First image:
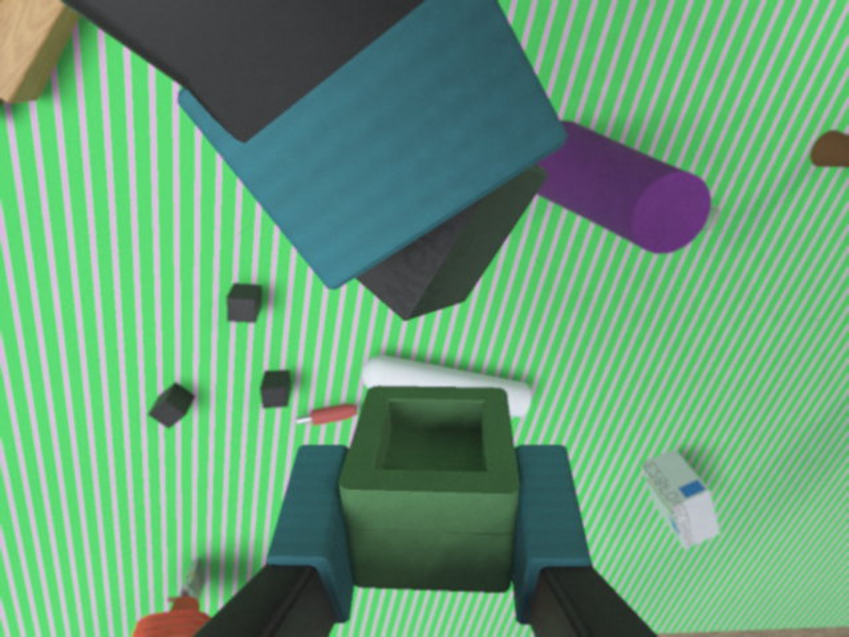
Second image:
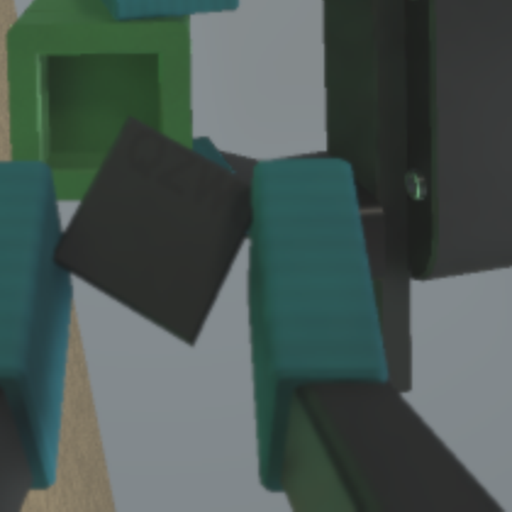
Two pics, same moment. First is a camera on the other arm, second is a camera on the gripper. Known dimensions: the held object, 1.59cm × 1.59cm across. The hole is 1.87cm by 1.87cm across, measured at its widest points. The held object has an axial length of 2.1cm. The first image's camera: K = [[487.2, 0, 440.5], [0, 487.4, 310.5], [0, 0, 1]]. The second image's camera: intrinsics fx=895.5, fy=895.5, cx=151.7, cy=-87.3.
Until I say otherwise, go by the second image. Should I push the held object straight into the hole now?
No. Tilt the held object's back end 6° right and 30° away from the camera, pivoting on its leading end. Twist it 29° counterclockwise, as seen from its back end. Move the held object 11.7 mm left and 1.9 mm towards the camera. Then guide it straight in.

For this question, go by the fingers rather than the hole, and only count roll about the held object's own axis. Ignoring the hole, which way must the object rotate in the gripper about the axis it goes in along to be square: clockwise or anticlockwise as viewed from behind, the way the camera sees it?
anticlockwise

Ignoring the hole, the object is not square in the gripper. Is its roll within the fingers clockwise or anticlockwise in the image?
Clockwise
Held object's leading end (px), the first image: (392, 276)
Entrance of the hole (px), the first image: (433, 431)
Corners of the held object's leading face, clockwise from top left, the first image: (316, 244), (384, 241), (458, 302), (403, 320)
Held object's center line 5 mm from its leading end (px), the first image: (410, 244)
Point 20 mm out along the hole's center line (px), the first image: (431, 334)
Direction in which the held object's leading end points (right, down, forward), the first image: [-0.50, 0.77, 0.39]
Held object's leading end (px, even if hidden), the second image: (166, 241)
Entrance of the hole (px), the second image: (100, 113)
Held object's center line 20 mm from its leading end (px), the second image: (159, 225)
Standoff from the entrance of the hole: 34.6 mm
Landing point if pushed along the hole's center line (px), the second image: (171, 137)
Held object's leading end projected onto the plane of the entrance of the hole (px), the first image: (403, 475)
